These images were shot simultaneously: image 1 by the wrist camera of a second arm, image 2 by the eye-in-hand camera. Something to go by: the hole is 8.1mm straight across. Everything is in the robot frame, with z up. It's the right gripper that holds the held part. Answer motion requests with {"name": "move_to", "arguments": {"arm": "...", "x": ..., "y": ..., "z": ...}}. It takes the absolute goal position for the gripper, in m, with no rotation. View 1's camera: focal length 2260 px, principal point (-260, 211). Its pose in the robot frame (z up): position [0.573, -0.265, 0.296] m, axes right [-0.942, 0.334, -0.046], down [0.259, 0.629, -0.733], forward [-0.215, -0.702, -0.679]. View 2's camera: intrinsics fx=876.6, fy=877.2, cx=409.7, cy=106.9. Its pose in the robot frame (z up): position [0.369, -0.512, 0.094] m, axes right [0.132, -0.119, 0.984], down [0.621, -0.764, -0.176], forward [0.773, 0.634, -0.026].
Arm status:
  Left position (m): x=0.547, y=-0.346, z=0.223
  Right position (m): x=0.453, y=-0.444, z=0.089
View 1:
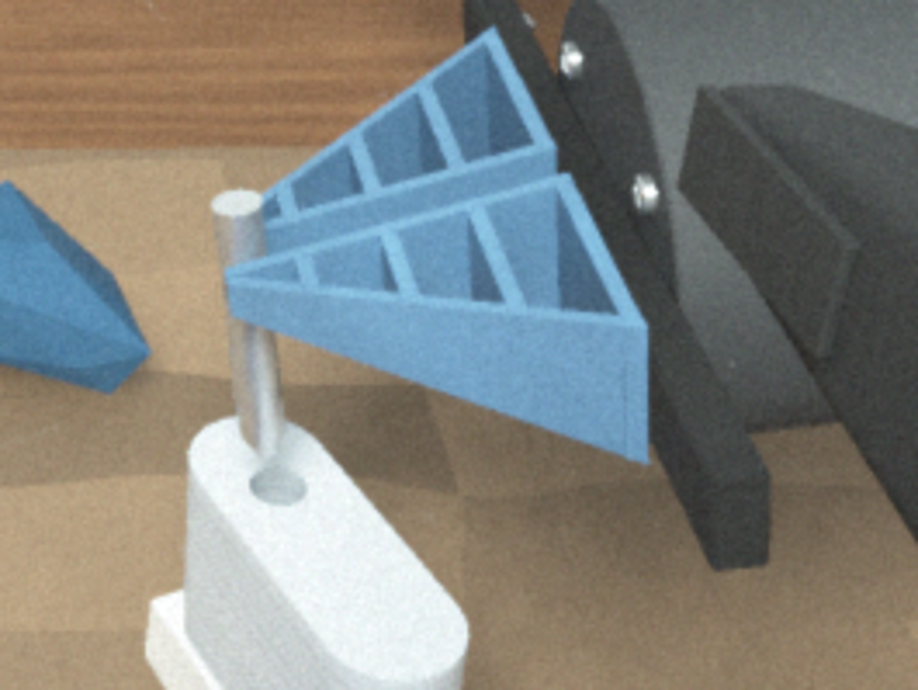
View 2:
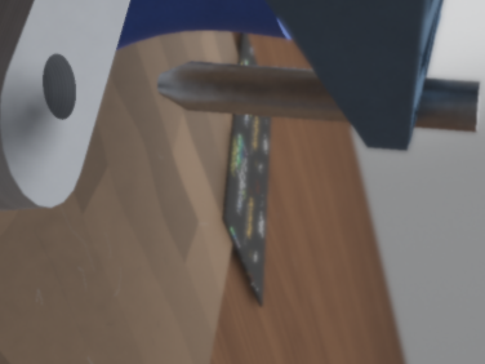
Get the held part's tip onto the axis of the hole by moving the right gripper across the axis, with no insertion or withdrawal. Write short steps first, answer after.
Now at x=0.453, y=-0.444, z=0.089
Move by x=-0.004, y=-0.003, z=0.000
x: 0.453 - 0.004 = 0.449
y: -0.444 - 0.003 = -0.447
z: 0.089 + 0.000 = 0.089
=> {"name": "move_to", "arguments": {"arm": "right", "x": 0.449, "y": -0.447, "z": 0.089}}
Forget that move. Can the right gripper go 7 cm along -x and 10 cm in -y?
{"name": "move_to", "arguments": {"arm": "right", "x": 0.383, "y": -0.544, "z": 0.089}}
